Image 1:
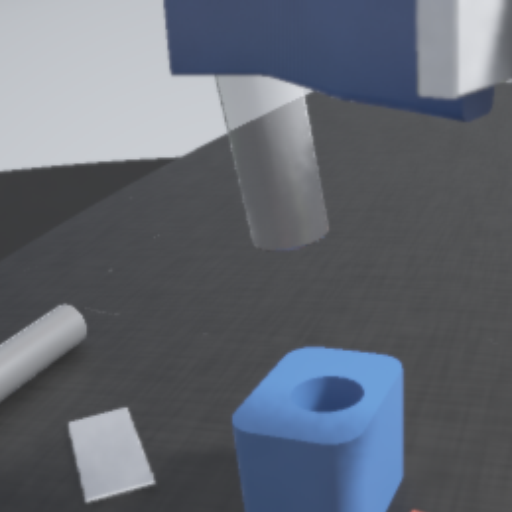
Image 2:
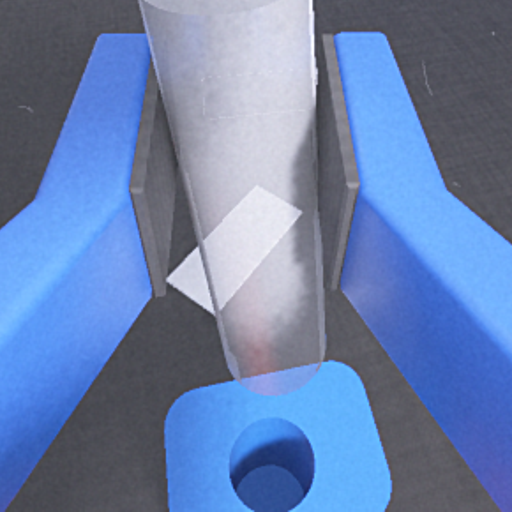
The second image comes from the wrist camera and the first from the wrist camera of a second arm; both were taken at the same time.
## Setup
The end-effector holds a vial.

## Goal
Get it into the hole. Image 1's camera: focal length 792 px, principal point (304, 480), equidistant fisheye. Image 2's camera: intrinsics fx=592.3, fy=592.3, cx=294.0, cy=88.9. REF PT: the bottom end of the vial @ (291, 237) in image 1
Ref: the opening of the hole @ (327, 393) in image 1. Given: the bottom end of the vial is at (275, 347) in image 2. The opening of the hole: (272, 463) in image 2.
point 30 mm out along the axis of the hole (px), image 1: (320, 296)
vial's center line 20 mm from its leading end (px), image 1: (276, 166)
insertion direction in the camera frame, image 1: [0.07, 0.81, 0.58]
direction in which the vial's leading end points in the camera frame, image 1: [0.18, 0.77, 0.61]
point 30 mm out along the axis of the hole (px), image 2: (275, 417)
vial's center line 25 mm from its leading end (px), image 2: (265, 273)
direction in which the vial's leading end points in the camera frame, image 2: [0.05, 0.79, 0.62]
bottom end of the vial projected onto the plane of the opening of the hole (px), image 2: (270, 429)
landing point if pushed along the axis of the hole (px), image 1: (304, 388)

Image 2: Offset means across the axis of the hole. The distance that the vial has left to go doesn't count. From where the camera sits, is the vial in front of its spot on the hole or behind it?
behind

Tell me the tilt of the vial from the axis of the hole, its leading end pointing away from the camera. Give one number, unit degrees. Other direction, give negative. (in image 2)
-3

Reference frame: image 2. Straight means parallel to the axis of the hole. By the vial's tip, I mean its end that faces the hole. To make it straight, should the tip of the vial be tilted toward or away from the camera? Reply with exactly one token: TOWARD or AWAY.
AWAY

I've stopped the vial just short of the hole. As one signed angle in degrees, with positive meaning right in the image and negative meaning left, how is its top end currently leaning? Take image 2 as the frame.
-6°

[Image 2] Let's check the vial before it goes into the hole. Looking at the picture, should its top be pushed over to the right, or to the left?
Right
